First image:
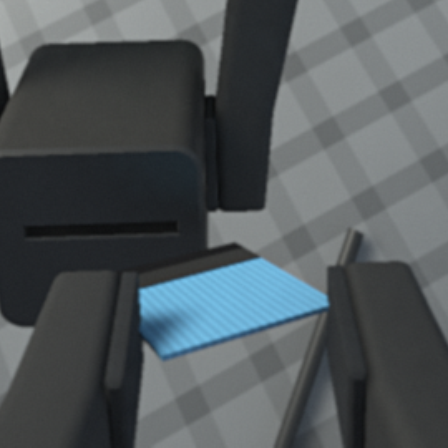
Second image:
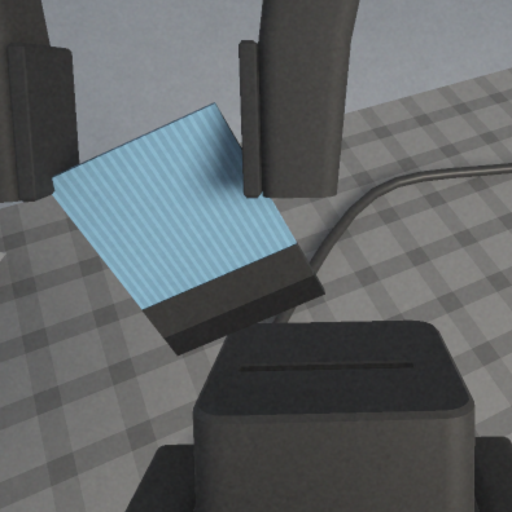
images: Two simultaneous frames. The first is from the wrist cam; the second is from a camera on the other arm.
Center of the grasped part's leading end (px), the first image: (166, 262)
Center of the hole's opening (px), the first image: (101, 230)
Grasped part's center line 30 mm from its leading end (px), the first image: (243, 321)
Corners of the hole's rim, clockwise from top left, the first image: (23, 227), (177, 222), (178, 234), (25, 239)
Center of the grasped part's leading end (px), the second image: (250, 323)
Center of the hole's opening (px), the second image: (326, 365)
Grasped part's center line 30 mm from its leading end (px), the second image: (142, 164)
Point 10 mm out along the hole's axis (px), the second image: (325, 300)
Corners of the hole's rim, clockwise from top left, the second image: (240, 364), (412, 360), (414, 366), (238, 370)
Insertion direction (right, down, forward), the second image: [0.01, 1.00, 0.09]
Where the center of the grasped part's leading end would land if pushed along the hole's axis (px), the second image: (251, 362)
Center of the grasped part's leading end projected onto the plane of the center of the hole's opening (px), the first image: (168, 237)

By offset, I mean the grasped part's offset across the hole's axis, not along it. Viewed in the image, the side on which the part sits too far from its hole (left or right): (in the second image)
Left

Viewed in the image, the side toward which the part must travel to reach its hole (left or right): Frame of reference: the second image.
Right

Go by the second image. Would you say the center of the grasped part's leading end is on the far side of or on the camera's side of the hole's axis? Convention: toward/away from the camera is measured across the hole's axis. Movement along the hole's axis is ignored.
Far side

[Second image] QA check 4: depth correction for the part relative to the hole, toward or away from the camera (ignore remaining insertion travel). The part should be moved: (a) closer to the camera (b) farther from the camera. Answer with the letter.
a

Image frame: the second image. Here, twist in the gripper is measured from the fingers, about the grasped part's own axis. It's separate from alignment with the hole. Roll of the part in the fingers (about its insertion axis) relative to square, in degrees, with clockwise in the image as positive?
-5°

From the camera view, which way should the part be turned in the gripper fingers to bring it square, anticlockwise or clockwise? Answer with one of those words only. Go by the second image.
clockwise

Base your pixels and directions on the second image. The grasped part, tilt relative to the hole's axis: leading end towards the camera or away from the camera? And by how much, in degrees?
Away, 23°

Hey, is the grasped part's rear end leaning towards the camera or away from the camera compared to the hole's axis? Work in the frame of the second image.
Towards

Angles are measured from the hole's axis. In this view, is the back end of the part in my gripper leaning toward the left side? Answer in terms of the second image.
Yes
